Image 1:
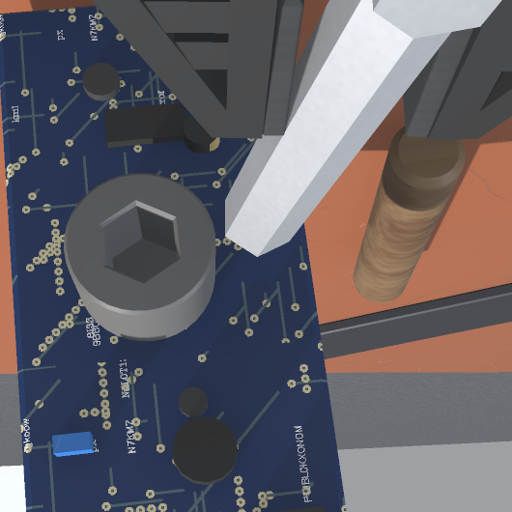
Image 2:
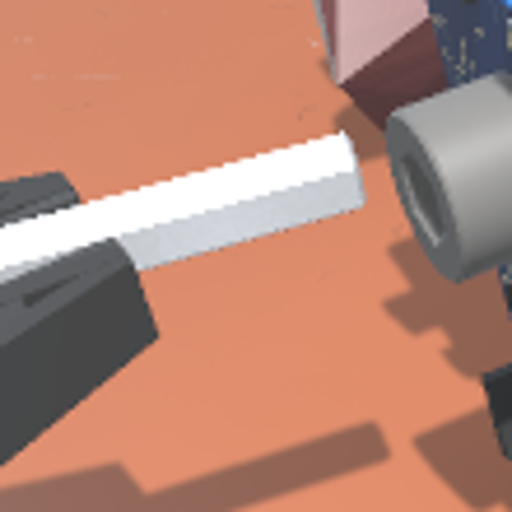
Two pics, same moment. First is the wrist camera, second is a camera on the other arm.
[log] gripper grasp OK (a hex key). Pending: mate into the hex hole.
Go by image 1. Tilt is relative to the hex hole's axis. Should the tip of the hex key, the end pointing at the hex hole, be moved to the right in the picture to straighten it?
Yes
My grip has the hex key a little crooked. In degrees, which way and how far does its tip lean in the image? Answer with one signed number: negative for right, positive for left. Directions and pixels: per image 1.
11°
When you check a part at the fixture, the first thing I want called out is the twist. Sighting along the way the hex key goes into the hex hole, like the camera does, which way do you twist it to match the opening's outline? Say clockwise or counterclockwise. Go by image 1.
counterclockwise
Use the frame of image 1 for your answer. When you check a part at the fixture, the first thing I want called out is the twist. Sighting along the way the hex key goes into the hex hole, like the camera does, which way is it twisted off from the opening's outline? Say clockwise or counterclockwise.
clockwise
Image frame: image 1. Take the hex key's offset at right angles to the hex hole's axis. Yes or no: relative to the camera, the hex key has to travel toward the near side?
Yes
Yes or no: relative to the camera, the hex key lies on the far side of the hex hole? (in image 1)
Yes
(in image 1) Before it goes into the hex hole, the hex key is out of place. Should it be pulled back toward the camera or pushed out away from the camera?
Pulled back
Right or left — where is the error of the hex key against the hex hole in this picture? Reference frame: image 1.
Right
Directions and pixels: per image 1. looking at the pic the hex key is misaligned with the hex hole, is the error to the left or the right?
to the right
